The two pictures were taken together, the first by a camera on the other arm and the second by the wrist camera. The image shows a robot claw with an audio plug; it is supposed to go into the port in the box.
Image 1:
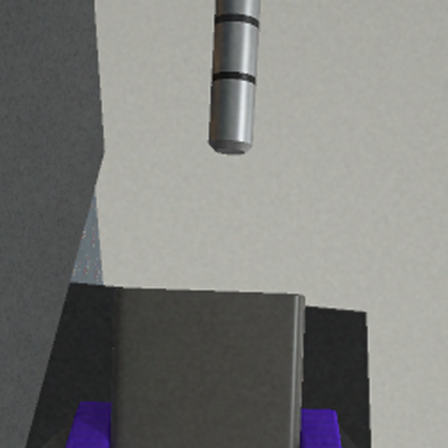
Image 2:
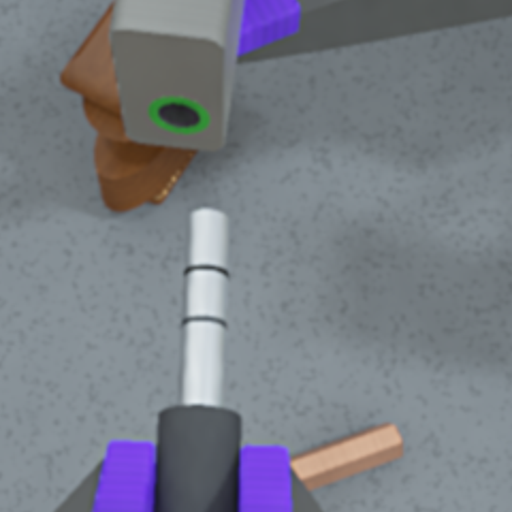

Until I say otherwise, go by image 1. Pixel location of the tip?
[230, 151]
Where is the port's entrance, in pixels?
[179, 295]
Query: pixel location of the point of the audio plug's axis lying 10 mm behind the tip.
[233, 78]
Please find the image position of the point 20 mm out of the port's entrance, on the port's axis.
[183, 161]
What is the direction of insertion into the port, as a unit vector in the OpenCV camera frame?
[-0.03, 1.00, 0.04]
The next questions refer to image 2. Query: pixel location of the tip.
[208, 215]
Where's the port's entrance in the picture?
[179, 115]
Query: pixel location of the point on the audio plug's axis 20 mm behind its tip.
[203, 348]
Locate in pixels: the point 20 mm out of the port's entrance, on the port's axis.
[160, 235]
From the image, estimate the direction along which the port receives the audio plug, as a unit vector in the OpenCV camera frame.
[0.12, -0.97, 0.21]
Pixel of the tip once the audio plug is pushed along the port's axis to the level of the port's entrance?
[226, 92]
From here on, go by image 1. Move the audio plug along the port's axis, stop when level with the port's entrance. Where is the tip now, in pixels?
[225, 290]
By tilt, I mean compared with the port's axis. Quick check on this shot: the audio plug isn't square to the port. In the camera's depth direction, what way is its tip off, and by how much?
Away from the camera, 5°
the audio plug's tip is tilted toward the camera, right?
no
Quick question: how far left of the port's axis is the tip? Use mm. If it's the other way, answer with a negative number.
-6.8
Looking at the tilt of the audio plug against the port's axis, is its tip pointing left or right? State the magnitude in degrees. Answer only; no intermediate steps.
1° left
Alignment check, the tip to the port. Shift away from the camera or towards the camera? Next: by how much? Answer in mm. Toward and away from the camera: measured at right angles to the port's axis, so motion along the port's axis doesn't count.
7.6 mm away
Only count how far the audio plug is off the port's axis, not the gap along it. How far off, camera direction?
7.6 mm too close to the camera.
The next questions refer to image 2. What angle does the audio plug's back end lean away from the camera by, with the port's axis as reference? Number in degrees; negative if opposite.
-2
